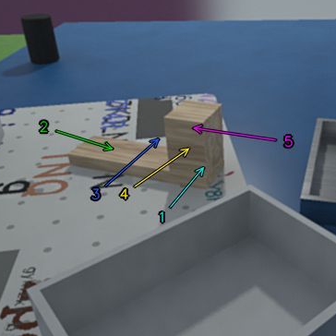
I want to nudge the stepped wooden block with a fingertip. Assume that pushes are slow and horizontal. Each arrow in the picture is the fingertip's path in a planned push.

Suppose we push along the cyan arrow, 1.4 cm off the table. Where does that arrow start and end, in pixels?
From (170, 207) to (203, 167)

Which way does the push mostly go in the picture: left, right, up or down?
up

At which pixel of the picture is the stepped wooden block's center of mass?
(169, 149)

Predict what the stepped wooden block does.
It slides, and turns counterclockwise by about 10° (seen from above).
